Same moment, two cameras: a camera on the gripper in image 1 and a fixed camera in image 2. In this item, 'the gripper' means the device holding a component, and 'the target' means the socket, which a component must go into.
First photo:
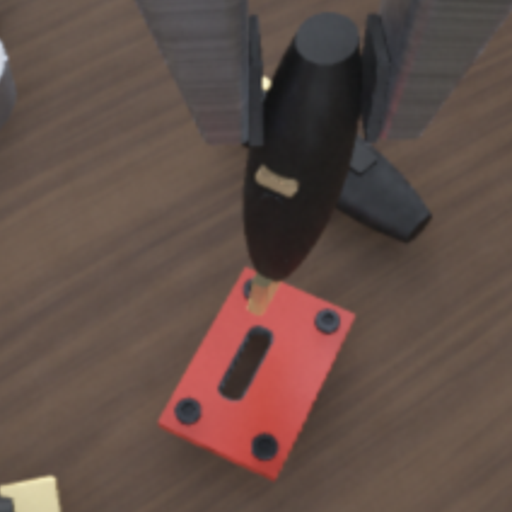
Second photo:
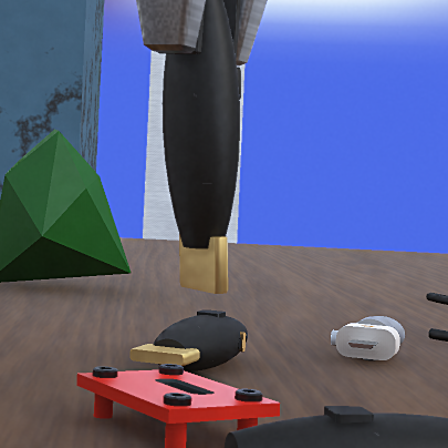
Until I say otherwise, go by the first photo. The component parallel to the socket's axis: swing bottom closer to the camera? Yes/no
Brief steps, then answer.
If it were straight, the component would be seen about 30° from end-on
It's seen about 29° from end-on
Its tail end leans 30 - 29 = 1° closer to the camera, so its bottom points farther from the camera
=> Yes
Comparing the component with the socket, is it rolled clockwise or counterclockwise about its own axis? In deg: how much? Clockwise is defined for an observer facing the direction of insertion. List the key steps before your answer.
Across its bottom, its midline runs from (264, 279) to (278, 286)
Matched to the socket, that would run from (264, 279) to (278, 286)
So it's rolled about 0°
=> 0 deg
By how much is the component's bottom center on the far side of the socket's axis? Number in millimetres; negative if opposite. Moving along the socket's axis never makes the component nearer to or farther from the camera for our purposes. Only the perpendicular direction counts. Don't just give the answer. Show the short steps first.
The first photo: bottom at (271, 283), socket at (246, 362)
The second photo: bottom at (203, 289), socket at (184, 386)
Let g be the gap along the axis, d the offset away from the first photo's camera, and s the offset to the right in the first photo
s ≈ 4.8 mm
In the first photo it looks 17.9 mm out along the axis: 0.42 g + 0.91 d - 0.03 s = 17.9
In the second photo it looks 23.9 mm out along the axis: 0.98 g - 0.1 d - 0.14 s = 23.9
Solving: g = 25.9 mm, d = 7.9 mm
=> 7.9
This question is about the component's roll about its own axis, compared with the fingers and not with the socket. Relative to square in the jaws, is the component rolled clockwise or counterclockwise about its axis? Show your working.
Across its bottom, its midline runs from (264, 279) to (278, 286)
Square in the fingers, that would run from (263, 283) to (279, 283)
So it's rolled about 29° clockwise
=> Clockwise
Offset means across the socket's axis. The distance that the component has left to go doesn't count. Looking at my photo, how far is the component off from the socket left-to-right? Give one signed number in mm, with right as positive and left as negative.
+4.8 mm
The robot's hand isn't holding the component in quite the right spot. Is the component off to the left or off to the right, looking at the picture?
It's off to the right.
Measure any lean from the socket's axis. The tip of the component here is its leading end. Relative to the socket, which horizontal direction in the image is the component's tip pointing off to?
Left
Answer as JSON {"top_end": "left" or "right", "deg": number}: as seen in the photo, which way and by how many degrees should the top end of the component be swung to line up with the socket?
{"top_end": "left", "deg": 4}
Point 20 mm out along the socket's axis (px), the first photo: (247, 325)
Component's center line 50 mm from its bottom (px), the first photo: (303, 144)
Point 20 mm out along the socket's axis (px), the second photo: (187, 308)
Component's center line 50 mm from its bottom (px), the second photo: (200, 88)
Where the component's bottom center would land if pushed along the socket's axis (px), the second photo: (198, 393)
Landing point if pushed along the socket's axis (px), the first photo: (267, 334)
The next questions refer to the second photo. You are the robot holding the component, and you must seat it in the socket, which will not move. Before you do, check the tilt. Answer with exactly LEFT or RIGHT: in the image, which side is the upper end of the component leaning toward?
LEFT
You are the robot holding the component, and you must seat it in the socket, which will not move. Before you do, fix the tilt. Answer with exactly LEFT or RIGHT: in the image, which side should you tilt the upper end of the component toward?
RIGHT
